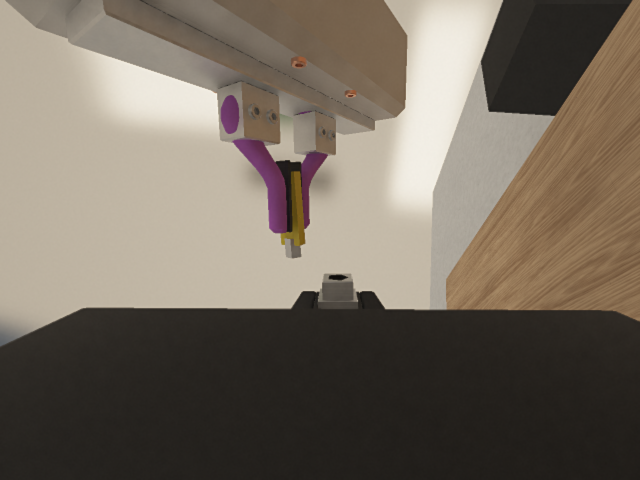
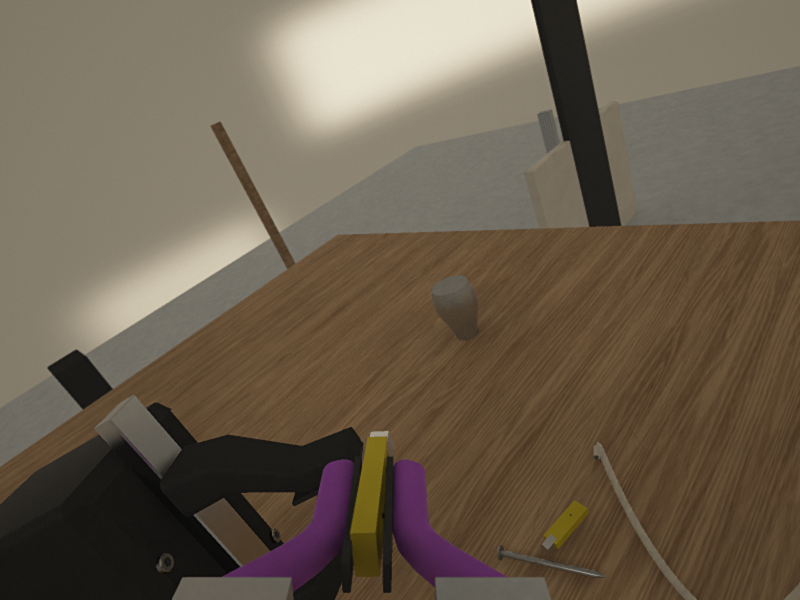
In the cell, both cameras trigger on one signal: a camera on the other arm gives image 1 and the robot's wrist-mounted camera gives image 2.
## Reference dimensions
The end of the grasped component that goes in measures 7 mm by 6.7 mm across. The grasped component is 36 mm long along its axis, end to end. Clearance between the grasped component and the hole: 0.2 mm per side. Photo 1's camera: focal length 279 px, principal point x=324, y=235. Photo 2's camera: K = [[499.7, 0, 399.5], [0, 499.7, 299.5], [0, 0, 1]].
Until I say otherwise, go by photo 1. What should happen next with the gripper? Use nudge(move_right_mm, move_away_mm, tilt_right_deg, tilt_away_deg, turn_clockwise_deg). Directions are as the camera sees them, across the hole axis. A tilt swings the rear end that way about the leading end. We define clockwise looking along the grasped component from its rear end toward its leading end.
nudge(16.9, -24.1, 3, 1, -27)
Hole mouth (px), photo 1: x=337, y=277
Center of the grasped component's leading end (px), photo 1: x=294, y=256
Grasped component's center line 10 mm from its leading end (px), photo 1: x=292, y=234
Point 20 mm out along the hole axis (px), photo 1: x=337, y=221
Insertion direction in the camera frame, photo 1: [0.01, 0.99, 0.15]
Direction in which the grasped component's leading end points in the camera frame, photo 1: [0.06, 0.98, 0.17]
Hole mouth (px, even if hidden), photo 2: x=346, y=524
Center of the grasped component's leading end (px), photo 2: x=380, y=441
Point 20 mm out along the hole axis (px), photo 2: x=338, y=588
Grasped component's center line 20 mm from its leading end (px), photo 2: x=373, y=495
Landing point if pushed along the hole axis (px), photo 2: x=381, y=435
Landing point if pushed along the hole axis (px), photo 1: x=294, y=261
